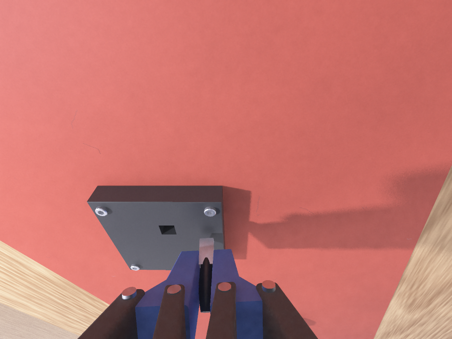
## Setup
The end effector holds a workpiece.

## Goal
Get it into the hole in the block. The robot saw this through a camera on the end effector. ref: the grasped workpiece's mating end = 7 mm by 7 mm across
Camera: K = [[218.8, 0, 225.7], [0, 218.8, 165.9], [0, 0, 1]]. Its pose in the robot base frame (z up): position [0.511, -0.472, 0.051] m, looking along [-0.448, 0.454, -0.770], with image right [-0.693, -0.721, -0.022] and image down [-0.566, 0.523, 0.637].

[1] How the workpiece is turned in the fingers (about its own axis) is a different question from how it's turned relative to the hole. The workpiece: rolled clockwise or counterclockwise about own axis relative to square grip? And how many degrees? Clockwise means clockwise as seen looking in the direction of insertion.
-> Hard to tell from this view: somewhere between 8° clockwise and 23° counterclockwise. A closer look or another angle would help.
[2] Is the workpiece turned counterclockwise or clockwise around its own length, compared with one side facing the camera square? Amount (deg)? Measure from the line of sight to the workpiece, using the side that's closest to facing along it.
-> Can't tell exactly from this view: probably between 1° clockwise and 30° counterclockwise. A closer look or another angle would help.
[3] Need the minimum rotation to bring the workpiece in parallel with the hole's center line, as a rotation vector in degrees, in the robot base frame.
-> [6, 12, 0]
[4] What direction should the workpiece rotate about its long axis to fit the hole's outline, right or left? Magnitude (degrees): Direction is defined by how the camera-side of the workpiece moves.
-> Can't tell exactly from this view: probably between 15° left and 16° right. A closer look or another angle would help.
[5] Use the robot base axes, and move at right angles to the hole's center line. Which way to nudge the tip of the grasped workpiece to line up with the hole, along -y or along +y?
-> +y
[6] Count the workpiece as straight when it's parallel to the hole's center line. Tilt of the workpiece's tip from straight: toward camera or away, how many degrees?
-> Toward, 12°
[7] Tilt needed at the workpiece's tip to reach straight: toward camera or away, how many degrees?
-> Away, 12°
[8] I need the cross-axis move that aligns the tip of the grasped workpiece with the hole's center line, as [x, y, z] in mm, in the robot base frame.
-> [16.8, 12.4, 0.0]
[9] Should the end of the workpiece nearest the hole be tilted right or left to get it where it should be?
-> right
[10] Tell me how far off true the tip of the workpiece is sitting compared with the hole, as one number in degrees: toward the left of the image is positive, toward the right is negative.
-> 6°
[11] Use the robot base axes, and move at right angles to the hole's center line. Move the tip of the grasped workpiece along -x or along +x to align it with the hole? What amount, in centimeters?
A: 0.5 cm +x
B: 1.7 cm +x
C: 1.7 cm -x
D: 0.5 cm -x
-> B
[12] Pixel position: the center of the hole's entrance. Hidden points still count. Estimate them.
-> [167, 230]
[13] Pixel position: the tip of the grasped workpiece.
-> [207, 240]
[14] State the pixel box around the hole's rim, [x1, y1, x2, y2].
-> [158, 225, 176, 234]
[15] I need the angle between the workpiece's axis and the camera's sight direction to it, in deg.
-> 71°
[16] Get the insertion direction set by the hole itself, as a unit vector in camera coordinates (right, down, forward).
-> [0.02, -0.64, 0.77]
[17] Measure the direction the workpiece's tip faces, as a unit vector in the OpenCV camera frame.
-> [-0.04, -0.79, 0.61]
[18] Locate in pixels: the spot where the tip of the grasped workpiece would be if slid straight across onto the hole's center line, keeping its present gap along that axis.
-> [166, 235]
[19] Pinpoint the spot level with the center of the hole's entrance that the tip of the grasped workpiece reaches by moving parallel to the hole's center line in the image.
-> [207, 234]
